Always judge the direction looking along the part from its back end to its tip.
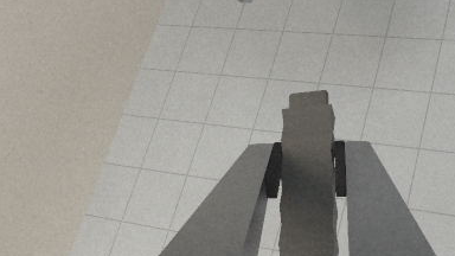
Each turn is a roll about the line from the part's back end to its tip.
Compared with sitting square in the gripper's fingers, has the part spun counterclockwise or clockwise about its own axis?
Counterclockwise
